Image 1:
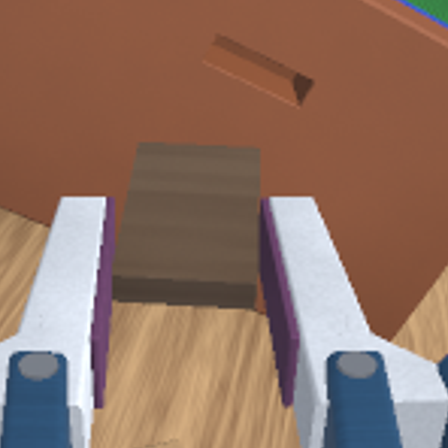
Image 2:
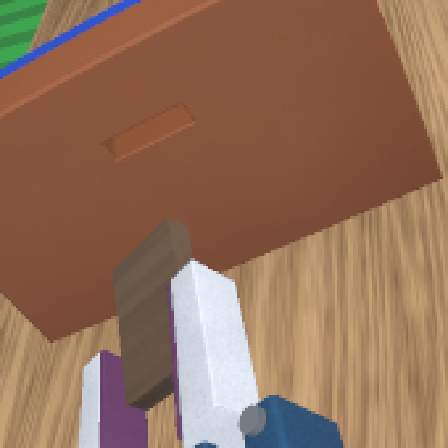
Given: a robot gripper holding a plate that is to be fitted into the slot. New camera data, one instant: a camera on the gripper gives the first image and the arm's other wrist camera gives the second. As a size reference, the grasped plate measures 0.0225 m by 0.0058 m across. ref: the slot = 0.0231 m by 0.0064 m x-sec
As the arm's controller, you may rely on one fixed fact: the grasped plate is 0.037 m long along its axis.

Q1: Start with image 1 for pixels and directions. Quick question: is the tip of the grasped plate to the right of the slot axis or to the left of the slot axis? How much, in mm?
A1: 14.0 mm left
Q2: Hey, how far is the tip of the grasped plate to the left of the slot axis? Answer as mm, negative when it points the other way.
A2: 14.0
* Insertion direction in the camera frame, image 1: [0.01, -0.52, 0.85]
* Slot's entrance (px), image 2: x=148, y=133
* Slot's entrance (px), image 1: x=259, y=71
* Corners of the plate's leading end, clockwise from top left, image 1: x=138, y=141, x=260, y=147, x=258, y=173, x=139, y=167
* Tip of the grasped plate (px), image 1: x=198, y=157
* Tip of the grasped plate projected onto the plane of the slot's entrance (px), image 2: x=142, y=179
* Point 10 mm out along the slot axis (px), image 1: x=263, y=88
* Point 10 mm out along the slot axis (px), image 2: x=150, y=156
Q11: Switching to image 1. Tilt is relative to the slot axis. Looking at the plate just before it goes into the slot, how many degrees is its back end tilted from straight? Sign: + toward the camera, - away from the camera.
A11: -7°
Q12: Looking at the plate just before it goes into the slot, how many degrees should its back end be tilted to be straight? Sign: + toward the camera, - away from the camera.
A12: +7°
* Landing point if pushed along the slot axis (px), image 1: x=196, y=102
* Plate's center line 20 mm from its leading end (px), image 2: x=159, y=318
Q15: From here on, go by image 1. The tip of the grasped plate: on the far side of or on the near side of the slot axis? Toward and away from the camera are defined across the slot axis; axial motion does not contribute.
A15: Far side
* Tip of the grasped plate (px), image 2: x=148, y=248
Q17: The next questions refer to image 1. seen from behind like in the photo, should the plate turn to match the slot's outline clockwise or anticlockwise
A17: clockwise
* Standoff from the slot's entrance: 26.6 mm
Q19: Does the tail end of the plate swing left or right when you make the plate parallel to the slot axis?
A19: Right
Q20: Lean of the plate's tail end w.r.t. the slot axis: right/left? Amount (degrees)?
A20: 6° left
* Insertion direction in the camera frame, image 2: [0.02, -0.72, 0.69]
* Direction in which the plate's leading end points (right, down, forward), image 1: [0.09, -0.64, 0.77]
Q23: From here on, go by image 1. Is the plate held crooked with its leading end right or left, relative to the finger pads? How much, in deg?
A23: 5° right
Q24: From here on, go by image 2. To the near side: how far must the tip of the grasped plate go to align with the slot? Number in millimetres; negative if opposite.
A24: 14.7
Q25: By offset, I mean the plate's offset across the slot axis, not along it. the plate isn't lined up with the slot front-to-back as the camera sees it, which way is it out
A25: back, away from the camera
